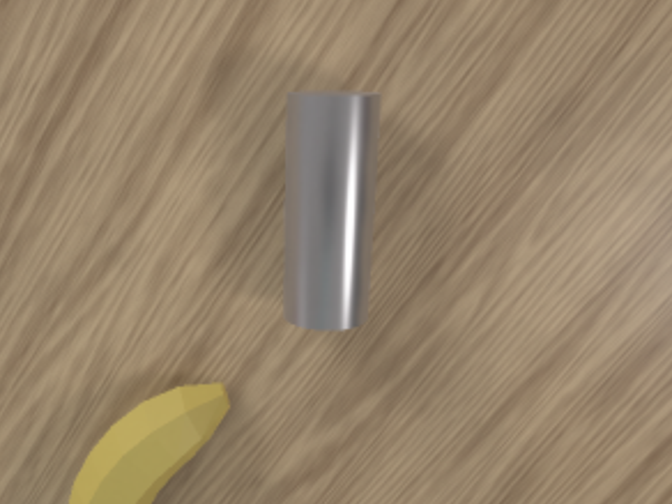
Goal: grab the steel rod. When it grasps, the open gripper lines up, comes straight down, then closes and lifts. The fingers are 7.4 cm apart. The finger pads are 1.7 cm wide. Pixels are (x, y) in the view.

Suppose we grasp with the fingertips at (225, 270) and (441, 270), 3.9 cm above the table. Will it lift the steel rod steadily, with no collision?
No.
